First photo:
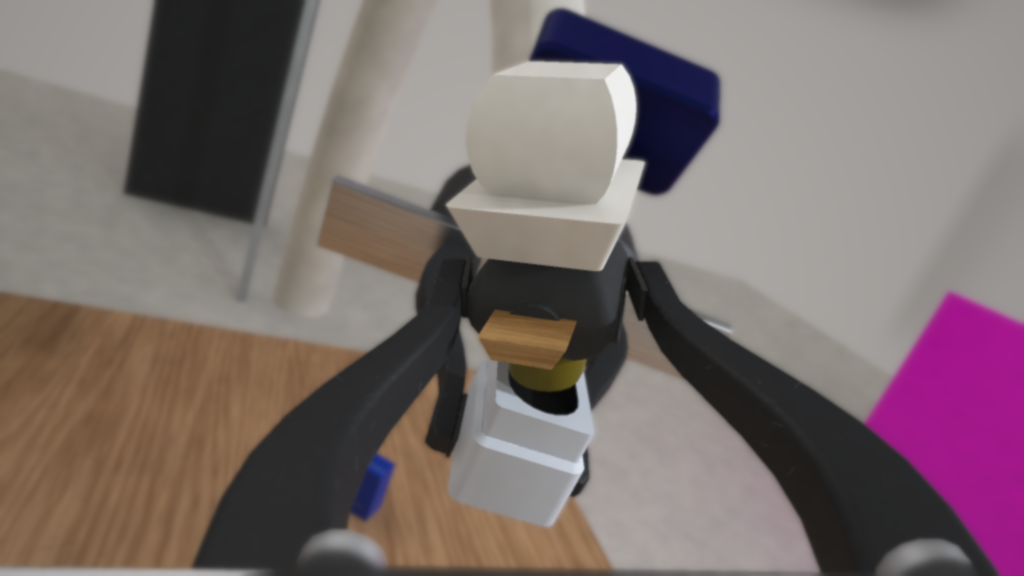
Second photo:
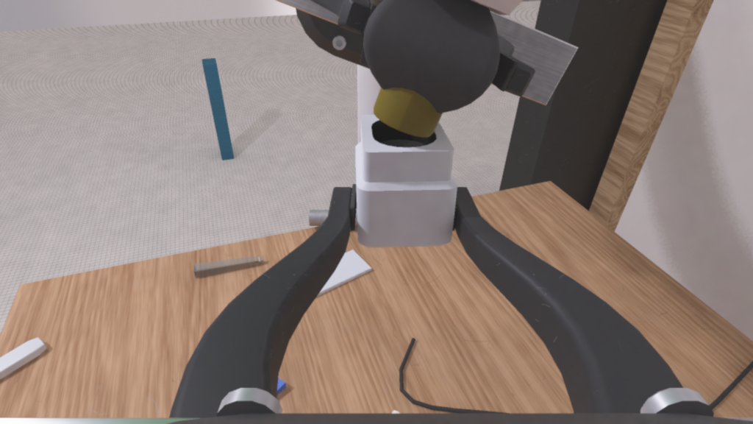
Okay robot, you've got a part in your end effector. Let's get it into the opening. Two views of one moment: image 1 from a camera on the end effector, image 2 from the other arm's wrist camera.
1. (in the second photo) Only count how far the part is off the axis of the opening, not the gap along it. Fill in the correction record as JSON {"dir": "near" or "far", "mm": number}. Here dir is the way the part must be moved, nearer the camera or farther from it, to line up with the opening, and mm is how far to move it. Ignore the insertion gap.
{"dir": "far", "mm": 1.7}
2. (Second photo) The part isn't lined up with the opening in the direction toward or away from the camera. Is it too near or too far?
Too near
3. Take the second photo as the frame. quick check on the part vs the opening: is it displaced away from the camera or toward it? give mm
toward the camera, 1.7 mm
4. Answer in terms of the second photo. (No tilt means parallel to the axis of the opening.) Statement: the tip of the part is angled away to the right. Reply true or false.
false
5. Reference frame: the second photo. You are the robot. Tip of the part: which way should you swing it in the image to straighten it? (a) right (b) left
a
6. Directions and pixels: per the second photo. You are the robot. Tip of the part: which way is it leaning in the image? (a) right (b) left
b
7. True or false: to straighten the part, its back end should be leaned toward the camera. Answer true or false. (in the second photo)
true
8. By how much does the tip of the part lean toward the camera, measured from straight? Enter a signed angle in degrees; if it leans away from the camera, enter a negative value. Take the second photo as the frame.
2.8°
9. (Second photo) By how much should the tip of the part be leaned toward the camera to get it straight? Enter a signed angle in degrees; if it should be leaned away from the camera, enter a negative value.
-2.8°
